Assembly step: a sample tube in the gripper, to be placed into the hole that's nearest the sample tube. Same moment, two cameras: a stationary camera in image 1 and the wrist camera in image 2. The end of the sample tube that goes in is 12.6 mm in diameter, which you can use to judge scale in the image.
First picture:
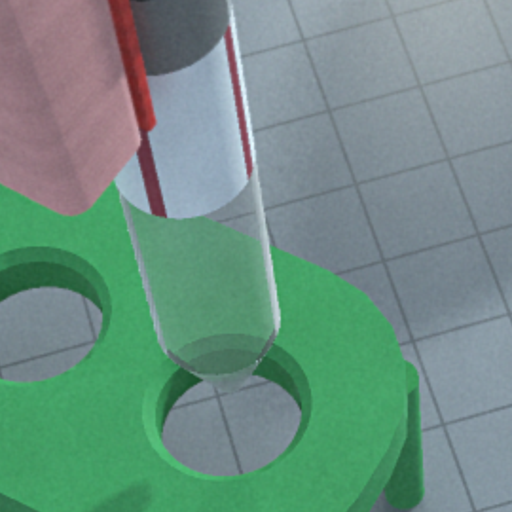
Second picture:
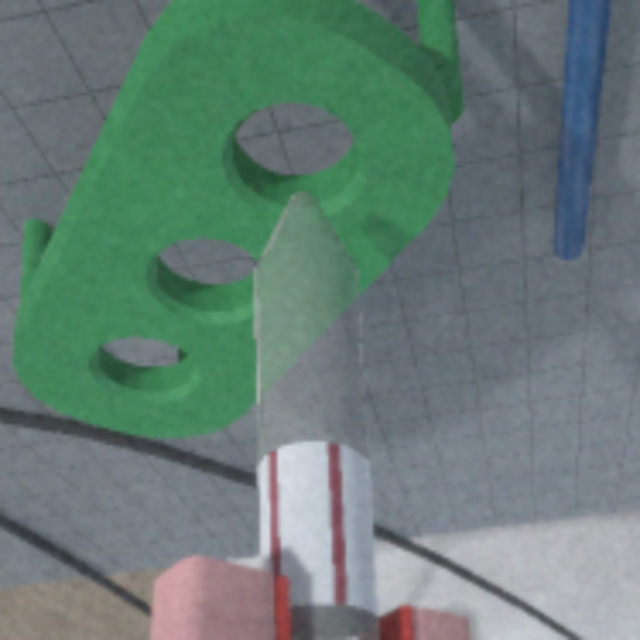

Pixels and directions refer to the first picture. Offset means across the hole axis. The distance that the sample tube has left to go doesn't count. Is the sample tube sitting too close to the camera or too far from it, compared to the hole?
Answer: Too close

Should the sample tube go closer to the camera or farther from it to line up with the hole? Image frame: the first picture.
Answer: Farther

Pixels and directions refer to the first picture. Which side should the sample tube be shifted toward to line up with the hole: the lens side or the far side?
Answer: the far side

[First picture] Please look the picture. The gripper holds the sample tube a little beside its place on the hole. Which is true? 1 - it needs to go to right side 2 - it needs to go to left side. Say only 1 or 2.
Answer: 2

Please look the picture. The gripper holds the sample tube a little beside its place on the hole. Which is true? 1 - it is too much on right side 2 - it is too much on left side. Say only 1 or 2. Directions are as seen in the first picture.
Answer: 1
